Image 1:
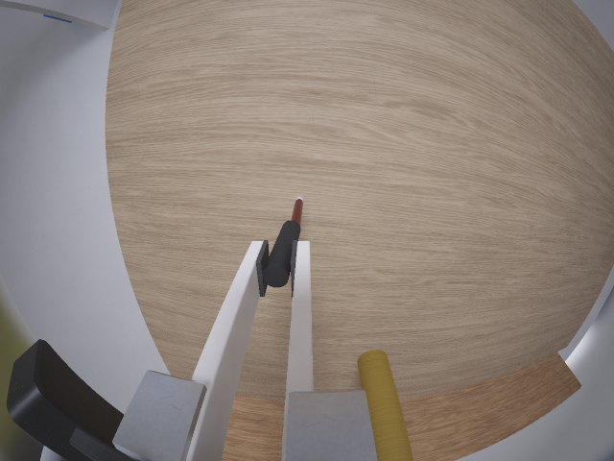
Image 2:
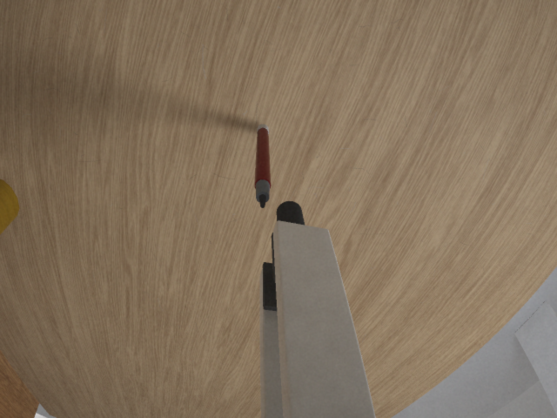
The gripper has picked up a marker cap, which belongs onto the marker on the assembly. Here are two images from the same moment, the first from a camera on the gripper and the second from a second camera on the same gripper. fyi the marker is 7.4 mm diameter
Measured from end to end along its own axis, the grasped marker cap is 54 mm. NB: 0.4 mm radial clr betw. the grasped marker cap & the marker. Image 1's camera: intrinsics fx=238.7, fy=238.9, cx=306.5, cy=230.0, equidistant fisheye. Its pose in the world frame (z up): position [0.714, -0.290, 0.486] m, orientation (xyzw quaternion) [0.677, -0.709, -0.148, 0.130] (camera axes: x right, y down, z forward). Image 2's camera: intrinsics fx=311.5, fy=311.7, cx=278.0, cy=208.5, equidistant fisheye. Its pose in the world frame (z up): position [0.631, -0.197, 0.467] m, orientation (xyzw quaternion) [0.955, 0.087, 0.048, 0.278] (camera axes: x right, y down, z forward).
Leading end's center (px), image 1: (291, 228)
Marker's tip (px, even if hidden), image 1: (291, 246)
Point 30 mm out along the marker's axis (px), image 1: (287, 270)
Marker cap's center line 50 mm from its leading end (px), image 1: (276, 271)
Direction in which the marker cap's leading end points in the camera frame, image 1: [0.08, -0.40, 0.91]
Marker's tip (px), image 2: (262, 206)
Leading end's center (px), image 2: (289, 211)
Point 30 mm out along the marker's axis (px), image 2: (262, 247)
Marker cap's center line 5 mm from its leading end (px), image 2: (289, 217)
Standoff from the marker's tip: 1 mm
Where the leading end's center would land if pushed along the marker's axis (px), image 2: (289, 211)
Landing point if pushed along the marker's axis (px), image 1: (291, 228)

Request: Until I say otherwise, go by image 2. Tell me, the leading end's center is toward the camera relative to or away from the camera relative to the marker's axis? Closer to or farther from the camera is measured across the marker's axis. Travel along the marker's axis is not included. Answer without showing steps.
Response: Away

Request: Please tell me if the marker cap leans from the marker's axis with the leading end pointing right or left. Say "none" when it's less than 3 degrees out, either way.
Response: none

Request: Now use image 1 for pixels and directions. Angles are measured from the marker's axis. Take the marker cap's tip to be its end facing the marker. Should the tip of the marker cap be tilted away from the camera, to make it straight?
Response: Yes
